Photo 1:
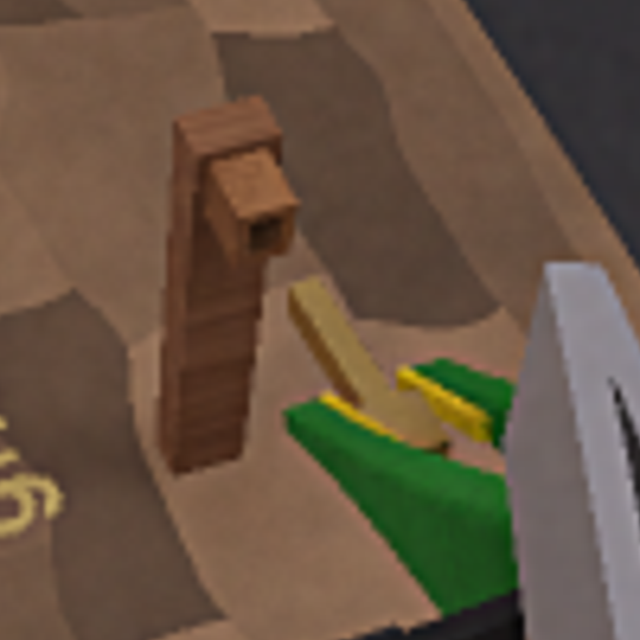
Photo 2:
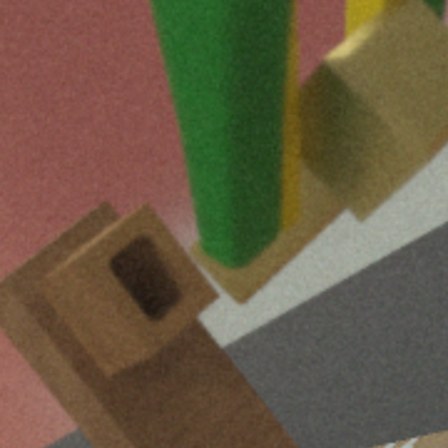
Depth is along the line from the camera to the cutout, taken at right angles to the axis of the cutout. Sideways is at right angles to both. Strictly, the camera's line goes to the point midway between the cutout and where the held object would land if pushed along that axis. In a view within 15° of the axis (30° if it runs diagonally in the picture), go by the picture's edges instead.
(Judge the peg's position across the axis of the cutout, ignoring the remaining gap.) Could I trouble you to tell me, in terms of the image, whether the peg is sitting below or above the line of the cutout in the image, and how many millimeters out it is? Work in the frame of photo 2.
Below, 2.6 mm

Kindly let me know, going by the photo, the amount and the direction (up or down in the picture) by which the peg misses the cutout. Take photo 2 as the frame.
Down, 2.6 mm

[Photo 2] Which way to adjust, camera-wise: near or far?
Near.

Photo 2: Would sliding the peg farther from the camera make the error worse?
Yes

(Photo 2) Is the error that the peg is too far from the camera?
Yes

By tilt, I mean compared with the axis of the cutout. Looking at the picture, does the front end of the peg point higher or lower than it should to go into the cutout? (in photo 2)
lower

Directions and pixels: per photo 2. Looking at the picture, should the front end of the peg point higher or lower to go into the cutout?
higher

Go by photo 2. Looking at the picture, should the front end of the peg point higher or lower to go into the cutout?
higher
